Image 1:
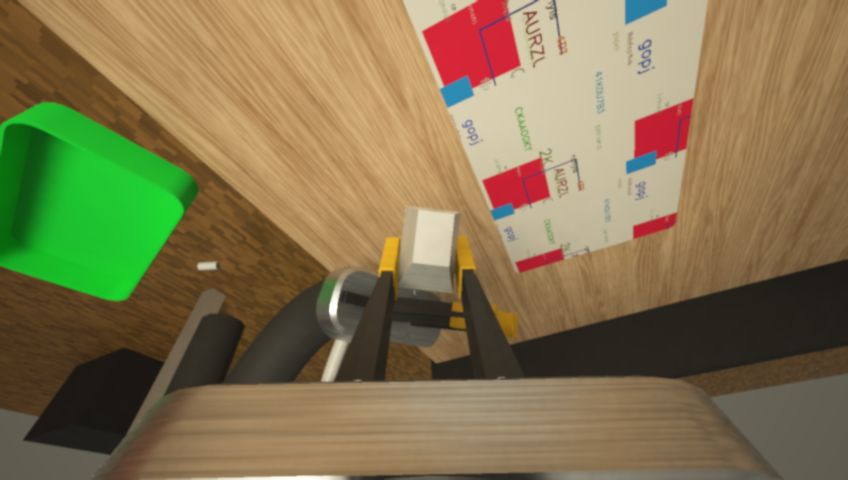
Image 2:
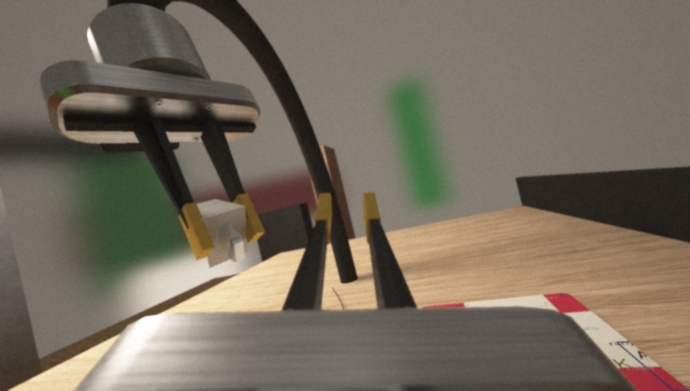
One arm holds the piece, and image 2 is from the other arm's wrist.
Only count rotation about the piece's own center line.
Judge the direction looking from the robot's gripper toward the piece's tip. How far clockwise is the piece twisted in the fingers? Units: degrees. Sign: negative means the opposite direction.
7

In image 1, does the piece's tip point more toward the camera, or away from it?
away

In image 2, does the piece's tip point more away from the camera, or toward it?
toward
